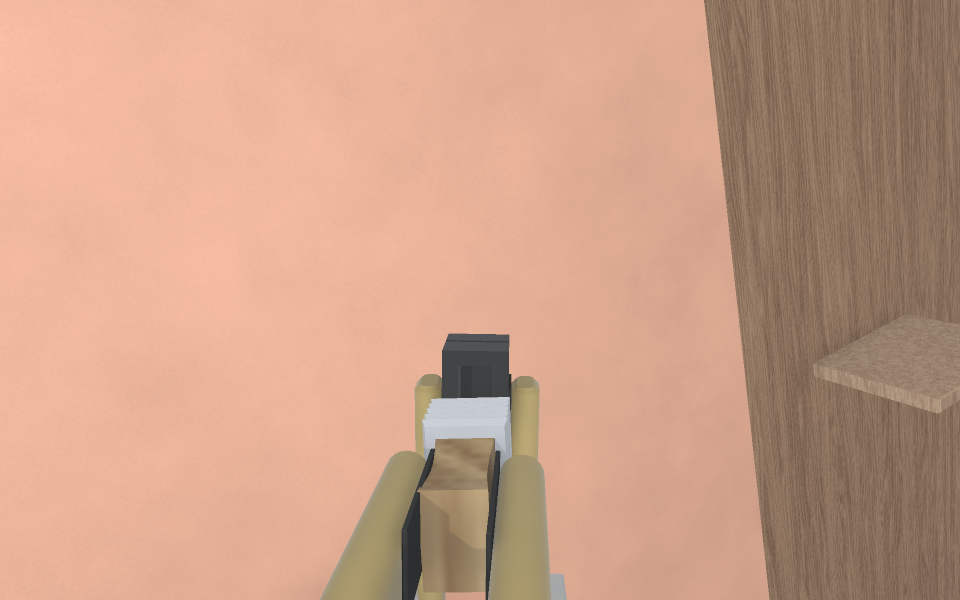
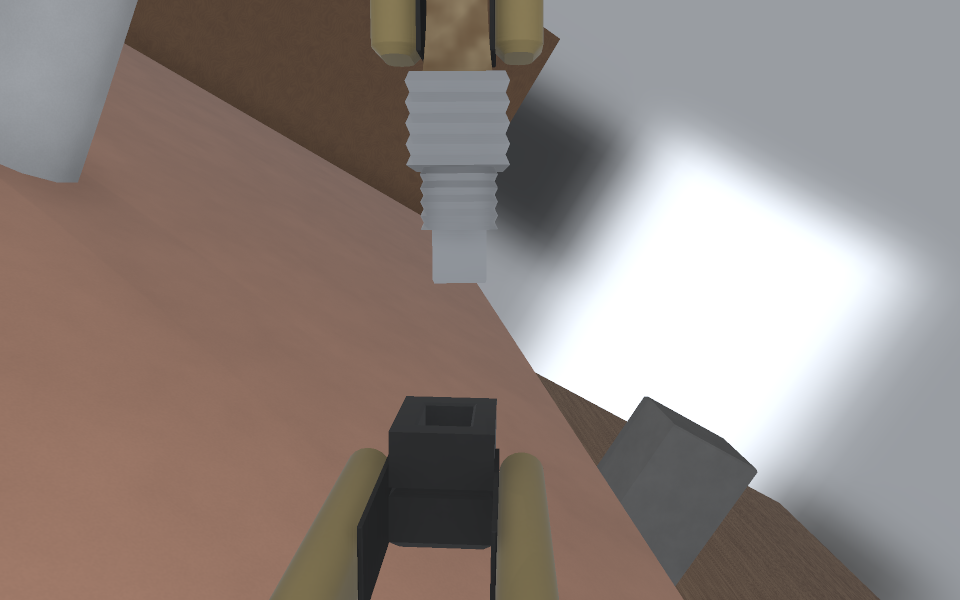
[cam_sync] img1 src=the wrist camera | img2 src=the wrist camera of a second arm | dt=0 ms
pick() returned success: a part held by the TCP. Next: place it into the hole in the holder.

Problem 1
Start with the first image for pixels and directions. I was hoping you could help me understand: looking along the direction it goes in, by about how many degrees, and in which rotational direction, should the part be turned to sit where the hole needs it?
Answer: 3.1° clockwise
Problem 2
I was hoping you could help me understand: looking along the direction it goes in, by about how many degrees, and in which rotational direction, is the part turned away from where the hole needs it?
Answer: 3.1° counterclockwise
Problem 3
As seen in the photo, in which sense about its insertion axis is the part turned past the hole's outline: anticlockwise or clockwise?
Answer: anticlockwise
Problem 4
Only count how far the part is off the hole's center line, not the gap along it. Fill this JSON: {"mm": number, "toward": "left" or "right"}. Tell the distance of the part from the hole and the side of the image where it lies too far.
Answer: {"mm": 2, "toward": "right"}
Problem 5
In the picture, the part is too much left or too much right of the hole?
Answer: Too much right
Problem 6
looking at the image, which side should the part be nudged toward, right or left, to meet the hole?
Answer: left
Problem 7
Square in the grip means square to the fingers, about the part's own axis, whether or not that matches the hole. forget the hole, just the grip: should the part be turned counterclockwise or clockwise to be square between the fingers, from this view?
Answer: clockwise
